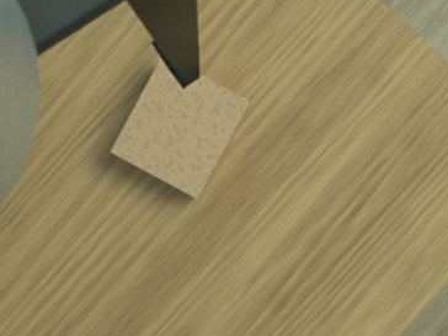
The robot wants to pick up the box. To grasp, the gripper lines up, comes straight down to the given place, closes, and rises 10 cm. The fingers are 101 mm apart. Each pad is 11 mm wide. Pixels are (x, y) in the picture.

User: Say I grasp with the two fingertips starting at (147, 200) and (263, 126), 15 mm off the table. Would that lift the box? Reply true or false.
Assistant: false
